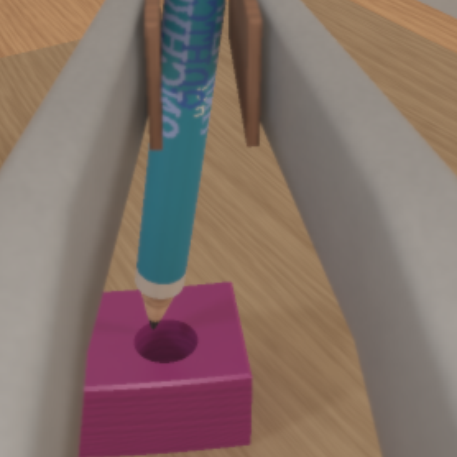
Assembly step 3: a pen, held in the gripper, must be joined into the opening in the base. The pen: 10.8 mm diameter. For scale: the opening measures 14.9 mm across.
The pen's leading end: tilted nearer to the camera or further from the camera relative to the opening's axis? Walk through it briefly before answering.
If it were straight, the pen would be seen about 45° from end-on
It's seen about 38° from end-on
Its upper end leans 45 - 38 = 7° nearer to the camera, so its leading end points further from the camera
=> Further
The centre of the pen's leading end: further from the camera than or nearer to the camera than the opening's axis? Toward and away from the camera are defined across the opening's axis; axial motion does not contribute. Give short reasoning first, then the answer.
Leading end at (153, 327), opening at (165, 340)
Gap along the axis ≈ 2.2 mm
Pushed straight in, it lands at (153, 333)
Its miss has a component of 7.6 px further from the camera
Scale that way ≈ 2.91 px/mm
Offset = 7.6 / 2.91 = 2.6 mm
=> Further
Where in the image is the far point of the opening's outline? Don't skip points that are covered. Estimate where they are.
(164, 319)
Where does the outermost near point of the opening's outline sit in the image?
(167, 363)
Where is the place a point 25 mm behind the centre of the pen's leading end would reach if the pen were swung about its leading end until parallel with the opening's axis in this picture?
(147, 248)
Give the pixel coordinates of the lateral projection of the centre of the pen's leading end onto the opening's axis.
(165, 334)
